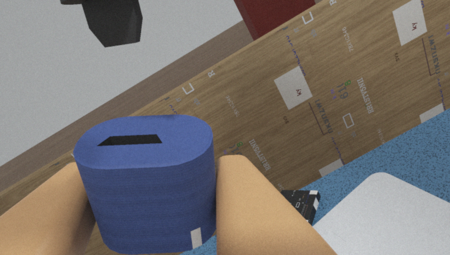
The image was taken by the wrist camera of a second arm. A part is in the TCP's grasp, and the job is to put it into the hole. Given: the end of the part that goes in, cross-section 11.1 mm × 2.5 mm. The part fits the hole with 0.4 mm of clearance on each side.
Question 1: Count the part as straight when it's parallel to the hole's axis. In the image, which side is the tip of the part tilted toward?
Right

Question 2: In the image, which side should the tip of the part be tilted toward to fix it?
Left

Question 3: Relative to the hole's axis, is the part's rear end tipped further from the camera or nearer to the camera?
Further

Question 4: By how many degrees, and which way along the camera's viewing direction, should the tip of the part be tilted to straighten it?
13° away from the camera

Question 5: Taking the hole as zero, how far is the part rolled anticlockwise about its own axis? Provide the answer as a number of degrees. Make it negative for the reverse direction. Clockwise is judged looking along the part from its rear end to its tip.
-32

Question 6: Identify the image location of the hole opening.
[131, 139]

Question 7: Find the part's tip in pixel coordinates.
[123, 44]

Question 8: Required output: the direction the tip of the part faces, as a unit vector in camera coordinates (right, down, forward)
[0.18, 0.92, 0.34]

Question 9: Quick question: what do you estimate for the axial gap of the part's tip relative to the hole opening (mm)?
18

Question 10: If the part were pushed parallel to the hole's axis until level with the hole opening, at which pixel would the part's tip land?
[143, 139]

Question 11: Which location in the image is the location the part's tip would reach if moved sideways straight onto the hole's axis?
[110, 44]
